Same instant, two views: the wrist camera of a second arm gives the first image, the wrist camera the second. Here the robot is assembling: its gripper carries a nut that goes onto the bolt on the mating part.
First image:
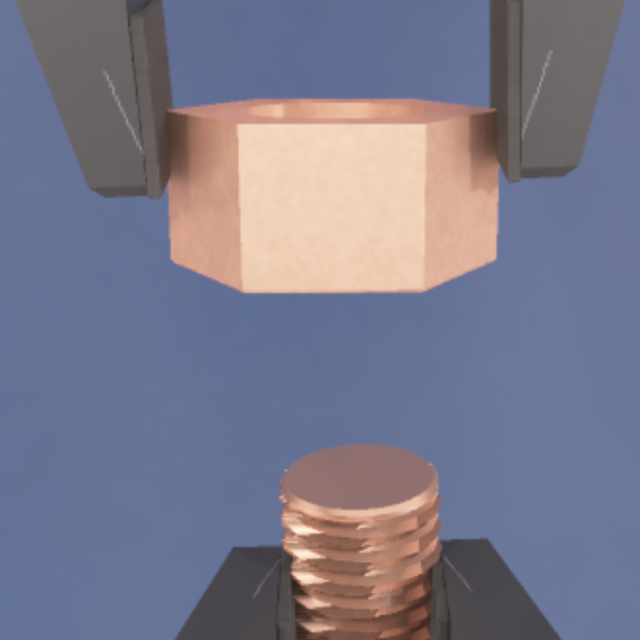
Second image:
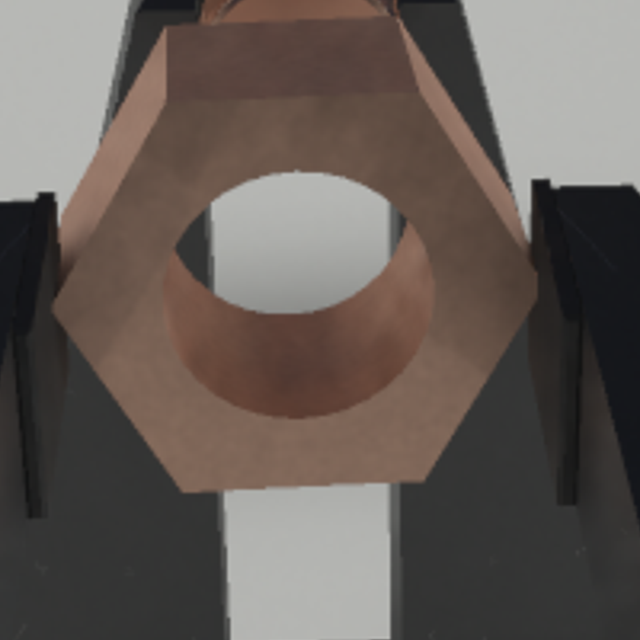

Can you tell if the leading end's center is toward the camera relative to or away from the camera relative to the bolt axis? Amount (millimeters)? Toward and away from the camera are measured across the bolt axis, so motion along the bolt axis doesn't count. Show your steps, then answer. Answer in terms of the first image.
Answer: The first image: leading end at [333, 262], bolt at [359, 475]
The second image: leading end at [286, 202], bolt at [302, 68]
Let g be the gap along the axis, d the offset away from the first image's camera, and s the offset to the right in the first image
s ≈ -1.7 mm
In the first image it looks 19.5 mm out along the axis: 0.9 g + 0.44 d = 19.5
In the second image it looks 8.8 mm out along the axis: 0.44 g - 0.9 d + 0.03 s = 8.8
Solving: g = 21.4 mm, d = 0.6 mm
So: 0.6 mm away

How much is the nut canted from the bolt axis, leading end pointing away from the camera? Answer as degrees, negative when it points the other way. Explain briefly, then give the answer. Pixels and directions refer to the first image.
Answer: If it were straight, the nut would be seen about 73° from end-on
It's seen about 79° from end-on
Its back end leans 79 - 73 = 6° away from the camera, so its leading end points toward the camera
So: -6

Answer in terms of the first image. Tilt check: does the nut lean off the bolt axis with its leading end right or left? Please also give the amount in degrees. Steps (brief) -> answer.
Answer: Leading end at [333, 262]
10 mm back along its center line: [333, 151]
If it were straight, that would be at [329, 153]
The difference has a component of 3.6 px right
At about 11.29 px/mm, that's 3.6 / 11.29 = 0.3 mm
Its back end leans asin(0.3 / 10) = 2° that way, so its leading end points left
So: 2 degrees left

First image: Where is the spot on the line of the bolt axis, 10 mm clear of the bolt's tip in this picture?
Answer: [356, 379]

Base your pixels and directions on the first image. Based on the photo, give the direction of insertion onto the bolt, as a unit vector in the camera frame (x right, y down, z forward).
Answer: [0.03, 0.93, 0.37]

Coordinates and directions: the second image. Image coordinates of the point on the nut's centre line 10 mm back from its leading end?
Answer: [295, 270]

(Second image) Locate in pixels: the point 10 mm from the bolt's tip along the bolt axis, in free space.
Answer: [306, 130]

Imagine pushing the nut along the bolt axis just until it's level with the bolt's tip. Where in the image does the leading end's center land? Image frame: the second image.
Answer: [280, 61]

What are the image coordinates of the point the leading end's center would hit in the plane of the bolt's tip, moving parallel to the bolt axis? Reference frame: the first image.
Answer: [342, 473]

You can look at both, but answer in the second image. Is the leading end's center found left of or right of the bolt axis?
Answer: Left

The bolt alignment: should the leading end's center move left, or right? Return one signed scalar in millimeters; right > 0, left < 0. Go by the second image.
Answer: 1.6
